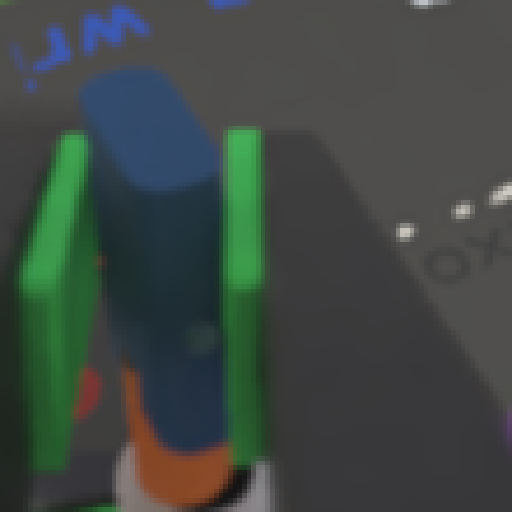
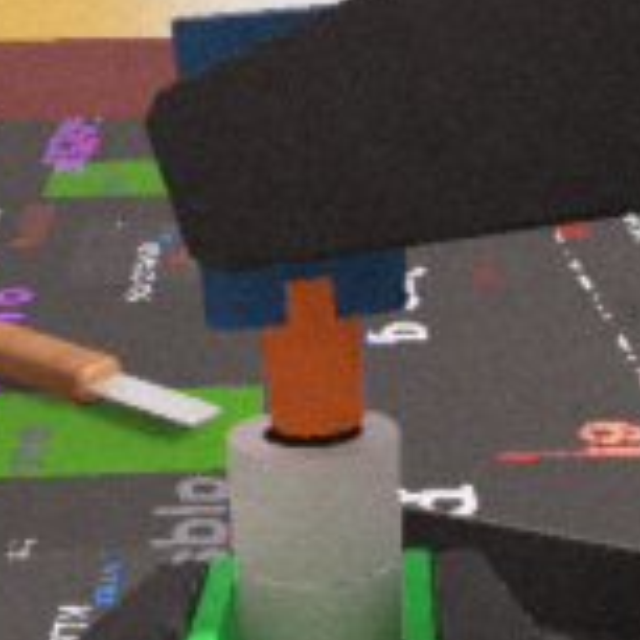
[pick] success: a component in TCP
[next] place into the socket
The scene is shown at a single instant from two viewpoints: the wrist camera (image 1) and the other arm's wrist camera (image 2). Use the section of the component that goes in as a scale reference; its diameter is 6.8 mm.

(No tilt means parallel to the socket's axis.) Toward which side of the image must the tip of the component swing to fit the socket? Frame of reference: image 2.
Left

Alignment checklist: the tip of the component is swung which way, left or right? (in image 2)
right

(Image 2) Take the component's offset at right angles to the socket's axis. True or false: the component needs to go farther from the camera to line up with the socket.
True

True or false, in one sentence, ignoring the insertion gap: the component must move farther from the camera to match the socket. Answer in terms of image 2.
True, it must move farther from the camera.
